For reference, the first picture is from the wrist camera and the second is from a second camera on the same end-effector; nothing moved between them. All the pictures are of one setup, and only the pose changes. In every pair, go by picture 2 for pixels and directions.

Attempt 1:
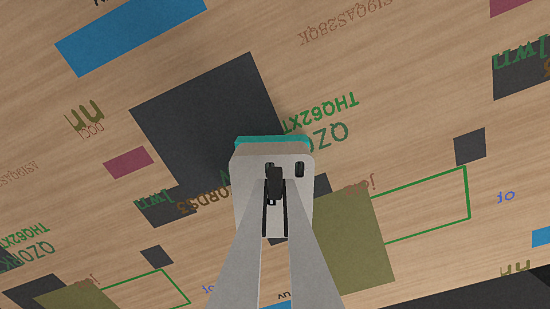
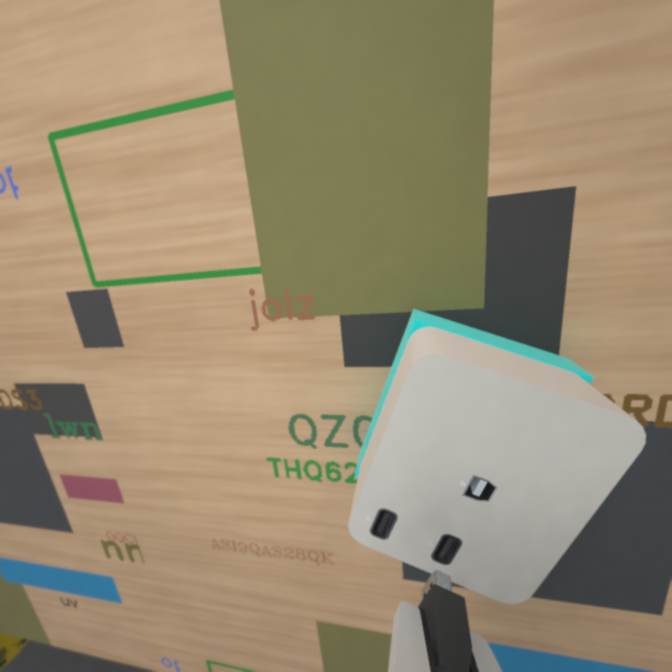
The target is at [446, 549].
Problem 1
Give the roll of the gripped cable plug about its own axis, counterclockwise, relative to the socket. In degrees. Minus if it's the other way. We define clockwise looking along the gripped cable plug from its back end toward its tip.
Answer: -2
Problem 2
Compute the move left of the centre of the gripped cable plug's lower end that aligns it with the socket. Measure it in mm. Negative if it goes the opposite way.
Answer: -4.8
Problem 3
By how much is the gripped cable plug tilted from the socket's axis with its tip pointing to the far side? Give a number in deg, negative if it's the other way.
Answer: -2

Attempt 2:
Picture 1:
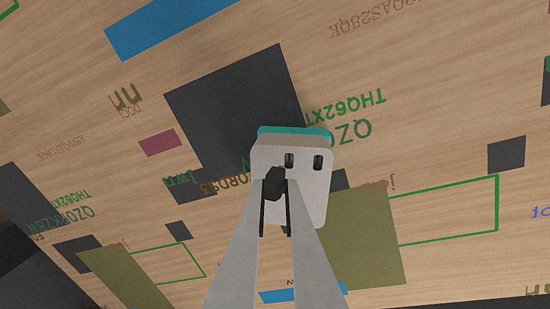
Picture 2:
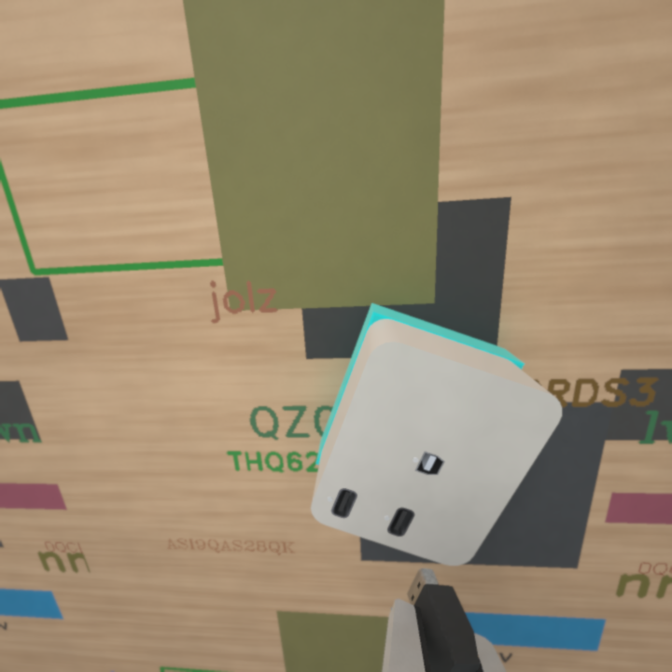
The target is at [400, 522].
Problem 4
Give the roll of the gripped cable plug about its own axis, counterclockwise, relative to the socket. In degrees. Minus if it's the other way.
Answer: 1
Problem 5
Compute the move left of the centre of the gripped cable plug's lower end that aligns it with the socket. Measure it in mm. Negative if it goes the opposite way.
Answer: 3.5
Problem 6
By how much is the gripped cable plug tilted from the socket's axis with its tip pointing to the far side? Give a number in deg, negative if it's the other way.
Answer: -3

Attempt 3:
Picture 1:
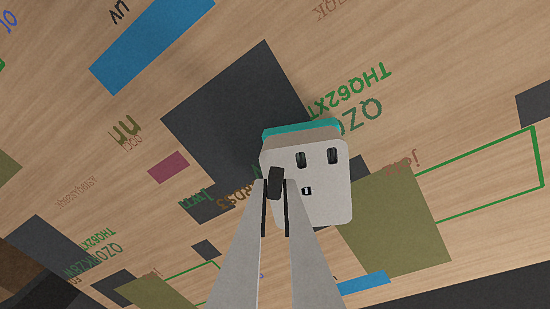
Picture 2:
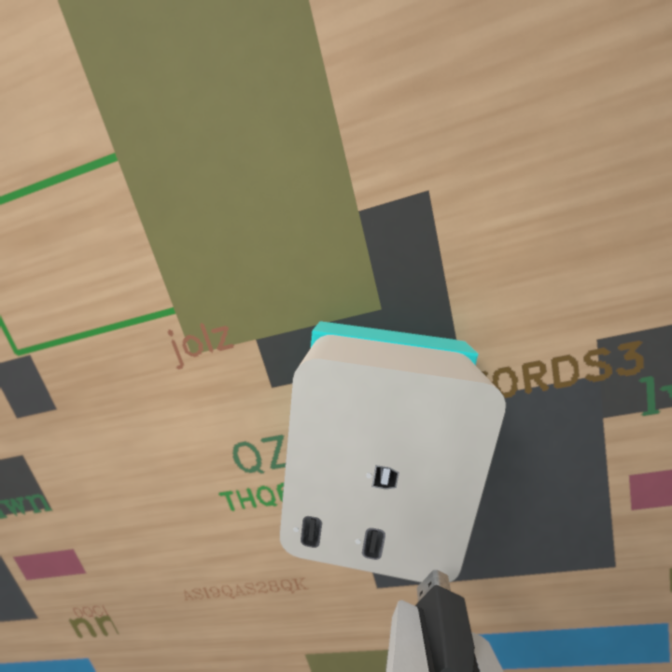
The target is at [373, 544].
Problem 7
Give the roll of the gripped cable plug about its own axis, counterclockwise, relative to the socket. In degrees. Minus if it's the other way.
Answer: -18
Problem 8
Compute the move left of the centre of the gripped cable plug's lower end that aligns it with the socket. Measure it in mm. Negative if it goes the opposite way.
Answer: 19.1
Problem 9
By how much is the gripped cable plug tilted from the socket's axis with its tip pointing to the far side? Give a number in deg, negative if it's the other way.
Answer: -6
